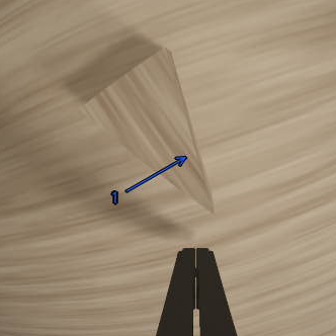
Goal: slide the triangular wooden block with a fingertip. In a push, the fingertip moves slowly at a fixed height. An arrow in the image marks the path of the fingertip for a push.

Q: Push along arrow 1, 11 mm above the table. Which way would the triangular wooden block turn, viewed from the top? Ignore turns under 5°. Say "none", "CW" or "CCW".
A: CCW

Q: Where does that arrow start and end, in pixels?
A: From (126, 191) to (185, 157)
